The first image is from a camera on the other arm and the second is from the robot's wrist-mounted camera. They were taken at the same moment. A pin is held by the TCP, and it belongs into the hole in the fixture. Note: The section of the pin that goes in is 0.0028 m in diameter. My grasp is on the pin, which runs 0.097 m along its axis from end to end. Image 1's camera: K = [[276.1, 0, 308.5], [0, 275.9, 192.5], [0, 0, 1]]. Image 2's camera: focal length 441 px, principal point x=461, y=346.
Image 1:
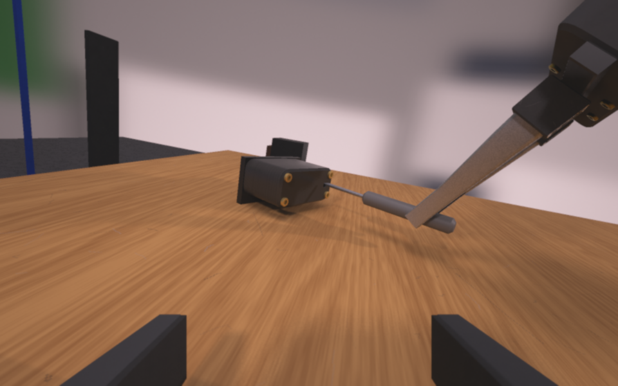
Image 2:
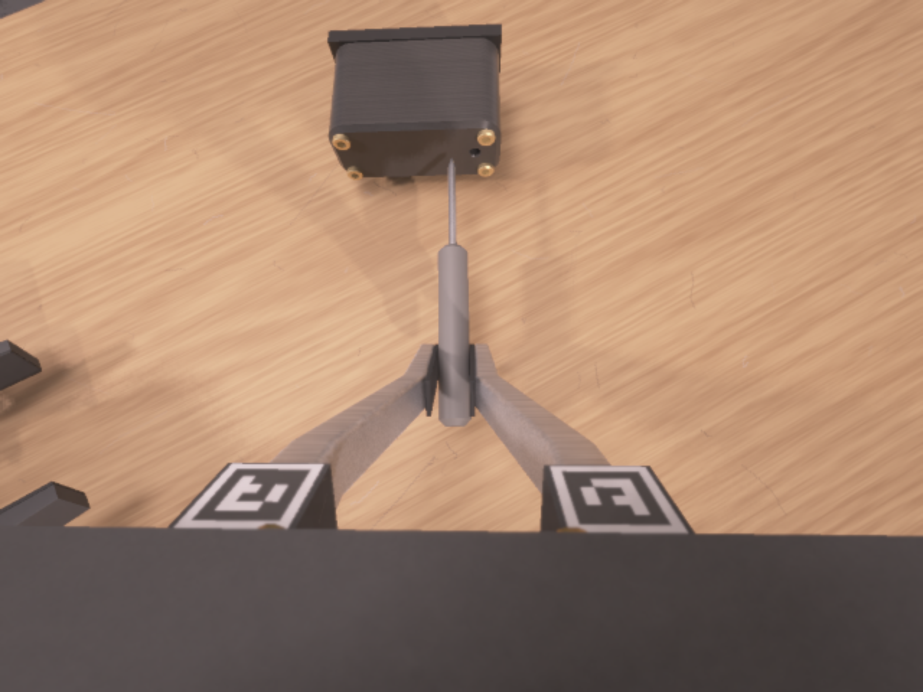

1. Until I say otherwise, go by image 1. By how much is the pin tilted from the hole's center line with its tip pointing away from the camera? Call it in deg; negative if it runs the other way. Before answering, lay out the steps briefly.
If it were straight, the pin would be seen about 57° from end-on
It's seen about 58° from end-on
Its tail end leans 58 - 57 = 1° farther from the camera, so its tip points closer to the camera
Answer: -1

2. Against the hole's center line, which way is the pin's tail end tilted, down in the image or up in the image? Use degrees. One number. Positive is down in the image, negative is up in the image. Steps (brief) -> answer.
Tip at x=324, y=183
50 mm back along its center line: x=382, y=202
If it were straight, that would be at x=381, y=201
The difference has a component of 1.0 px down in the image
At about 1.45 px/mm, that's 1.0 / 1.45 = 0.7 mm
Its tail end leans asin(0.7 / 50) = 1° that way, so its tip points up in the image
Answer: 1

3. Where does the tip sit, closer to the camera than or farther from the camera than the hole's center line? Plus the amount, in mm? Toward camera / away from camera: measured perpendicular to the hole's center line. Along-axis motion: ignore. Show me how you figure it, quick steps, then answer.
Image 1: tip at x=324, y=183, hole at x=325, y=184
Image 2: tip at x=451, y=158, hole at x=475, y=152
Let g be the gap along the axis, d the offset away from image 1's camera, and s the offset downward in image 1
s ≈ -0.9 mm
In image 1 it looks -1.1 mm out along the axis: 0.84 g + 0.54 d = -1.1
In image 2 it looks -8.6 mm across the axis (right is positive): 0.97 d - 0.23 s = -8.6
Solving: g = 4.5 mm, d = -9.1 mm
Answer: 9.1 mm closer
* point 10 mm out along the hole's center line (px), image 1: x=334, y=188
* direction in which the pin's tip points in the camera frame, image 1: [-0.77, -0.29, 0.56]
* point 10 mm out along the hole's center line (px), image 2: x=475, y=175
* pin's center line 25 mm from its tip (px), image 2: x=452, y=219
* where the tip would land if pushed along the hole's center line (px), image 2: x=451, y=147
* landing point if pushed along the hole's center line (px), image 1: x=319, y=181

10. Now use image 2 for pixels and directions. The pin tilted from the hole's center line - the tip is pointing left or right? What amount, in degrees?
1° left

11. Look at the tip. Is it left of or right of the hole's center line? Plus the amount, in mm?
8.7 mm left

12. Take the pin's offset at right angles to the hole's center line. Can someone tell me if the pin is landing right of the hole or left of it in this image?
It's landing left of it.

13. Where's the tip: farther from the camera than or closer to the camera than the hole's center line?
closer
